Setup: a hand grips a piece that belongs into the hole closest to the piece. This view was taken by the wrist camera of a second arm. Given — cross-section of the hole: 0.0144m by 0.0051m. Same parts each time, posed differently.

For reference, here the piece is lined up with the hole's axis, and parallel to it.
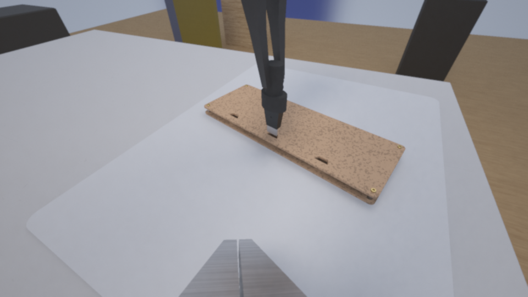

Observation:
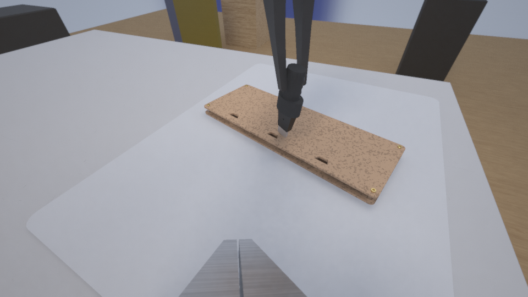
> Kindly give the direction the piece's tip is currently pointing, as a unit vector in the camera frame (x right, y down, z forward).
[-0.09, 0.68, 0.72]
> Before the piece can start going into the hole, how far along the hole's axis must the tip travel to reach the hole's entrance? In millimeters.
2.6 mm
